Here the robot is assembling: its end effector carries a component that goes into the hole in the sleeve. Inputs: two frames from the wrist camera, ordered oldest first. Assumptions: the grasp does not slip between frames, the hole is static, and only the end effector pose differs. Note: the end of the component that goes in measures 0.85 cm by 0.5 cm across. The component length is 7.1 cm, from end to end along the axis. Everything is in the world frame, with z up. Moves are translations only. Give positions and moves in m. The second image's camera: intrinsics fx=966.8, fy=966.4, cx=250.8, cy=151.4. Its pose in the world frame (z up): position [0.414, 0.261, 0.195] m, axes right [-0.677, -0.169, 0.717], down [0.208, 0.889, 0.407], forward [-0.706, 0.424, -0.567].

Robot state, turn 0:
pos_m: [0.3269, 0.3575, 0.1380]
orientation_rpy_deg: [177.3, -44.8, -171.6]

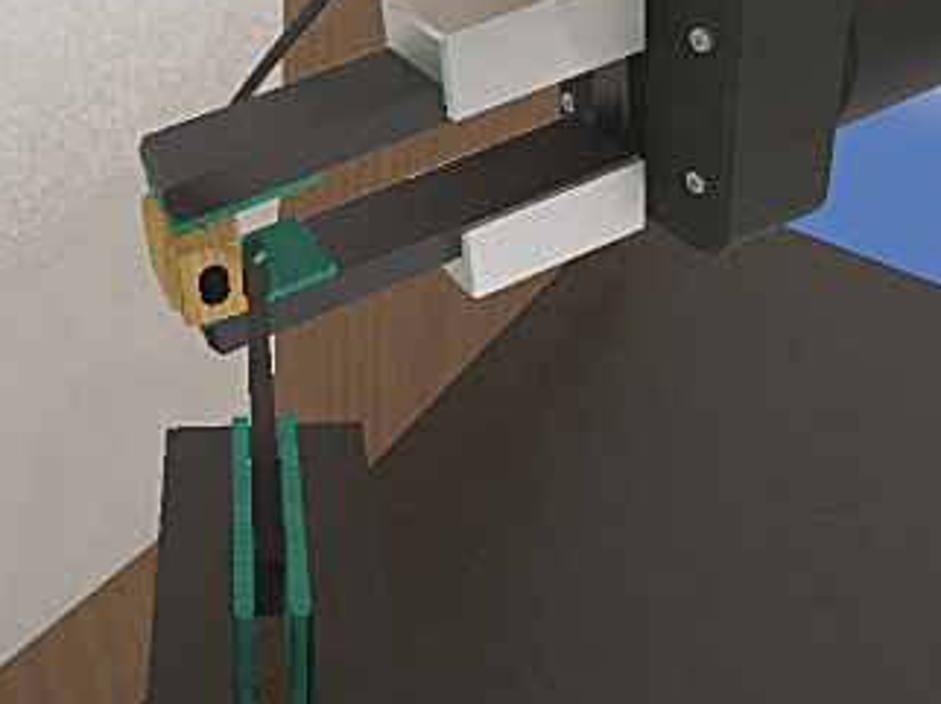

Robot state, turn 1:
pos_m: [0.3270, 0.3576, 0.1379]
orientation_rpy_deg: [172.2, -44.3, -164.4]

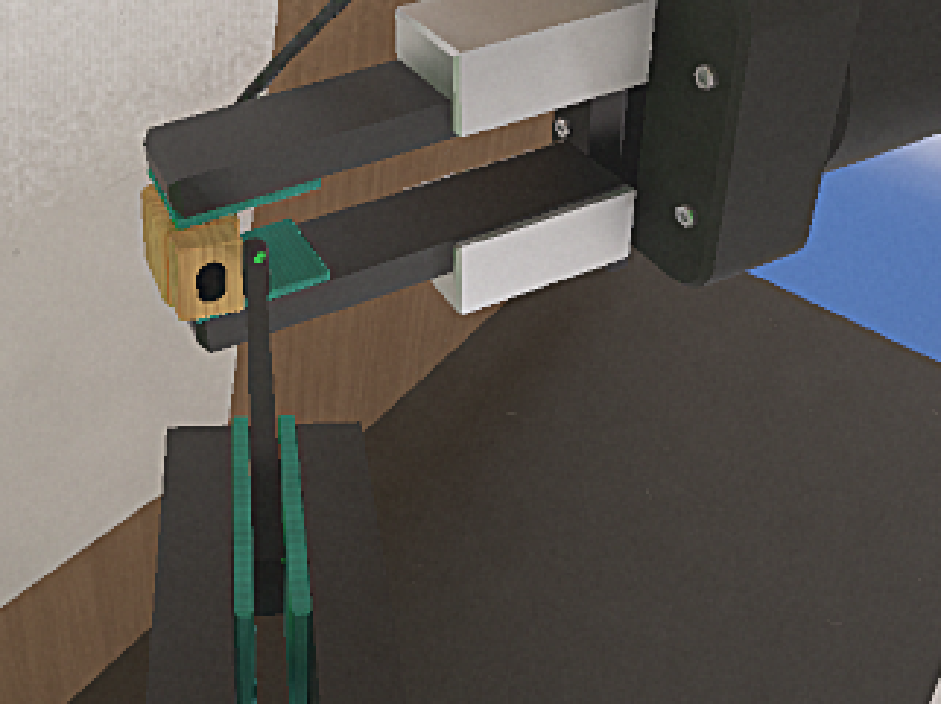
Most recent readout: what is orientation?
[172.2, -44.3, -164.4]

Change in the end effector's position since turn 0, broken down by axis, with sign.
[0.0001, 0.0001, -0.0001]

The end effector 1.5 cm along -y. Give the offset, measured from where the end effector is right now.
[0.0000, -0.0150, 0.0000]
